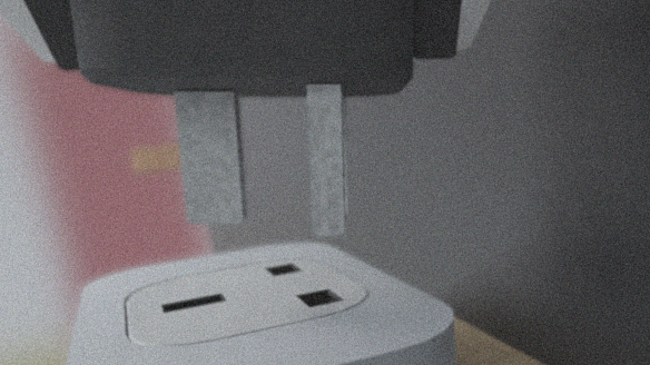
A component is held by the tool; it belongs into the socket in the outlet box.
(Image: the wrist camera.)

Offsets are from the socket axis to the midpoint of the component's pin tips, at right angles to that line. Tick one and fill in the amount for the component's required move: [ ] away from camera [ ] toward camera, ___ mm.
Away from camera, 4.3 mm
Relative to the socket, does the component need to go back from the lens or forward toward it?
Back from the lens, 4.3 mm.
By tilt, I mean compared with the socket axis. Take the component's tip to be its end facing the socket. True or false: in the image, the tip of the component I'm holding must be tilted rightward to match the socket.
True
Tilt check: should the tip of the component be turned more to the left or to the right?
right
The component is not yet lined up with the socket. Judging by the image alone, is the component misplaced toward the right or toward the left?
Toward the right
